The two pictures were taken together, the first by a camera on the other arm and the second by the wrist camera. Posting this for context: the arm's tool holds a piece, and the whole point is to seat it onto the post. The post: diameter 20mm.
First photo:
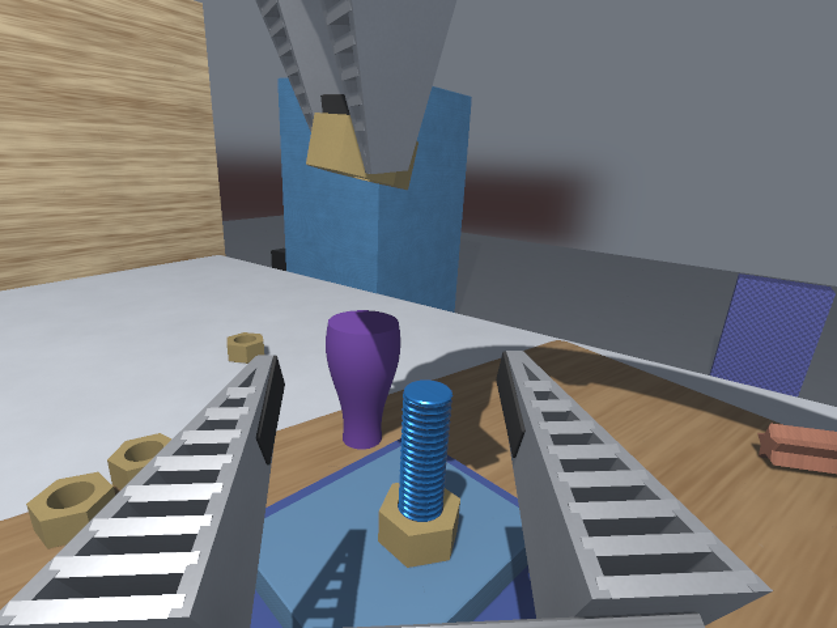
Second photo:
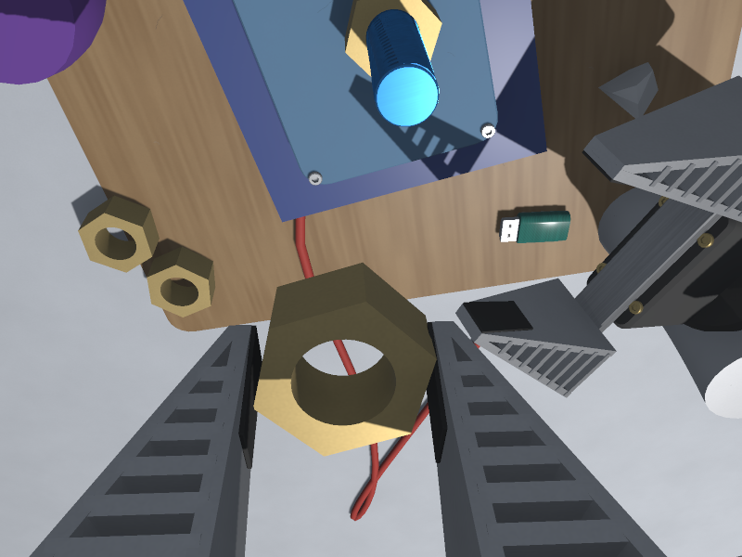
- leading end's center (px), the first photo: (358, 178)
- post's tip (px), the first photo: (428, 390)
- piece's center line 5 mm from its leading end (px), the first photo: (361, 163)
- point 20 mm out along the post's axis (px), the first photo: (431, 343)
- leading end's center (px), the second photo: (343, 337)
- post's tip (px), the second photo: (407, 97)
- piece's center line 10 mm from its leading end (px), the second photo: (343, 363)
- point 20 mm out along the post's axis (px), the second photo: (414, 126)
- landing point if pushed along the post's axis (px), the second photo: (340, 164)
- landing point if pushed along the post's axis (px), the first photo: (357, 378)

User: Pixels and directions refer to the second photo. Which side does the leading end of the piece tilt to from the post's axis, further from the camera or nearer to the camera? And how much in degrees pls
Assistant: 12 deg further

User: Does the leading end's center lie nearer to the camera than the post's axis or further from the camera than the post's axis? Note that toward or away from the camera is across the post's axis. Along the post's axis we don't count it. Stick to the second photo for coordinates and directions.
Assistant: further

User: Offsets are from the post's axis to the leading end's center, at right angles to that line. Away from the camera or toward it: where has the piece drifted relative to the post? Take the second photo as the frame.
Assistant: Away from it

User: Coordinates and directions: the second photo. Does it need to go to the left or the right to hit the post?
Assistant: right

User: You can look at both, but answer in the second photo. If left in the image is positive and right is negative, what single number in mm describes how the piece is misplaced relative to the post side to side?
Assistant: +23 mm

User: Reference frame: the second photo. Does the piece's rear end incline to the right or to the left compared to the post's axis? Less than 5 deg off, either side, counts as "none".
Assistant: none
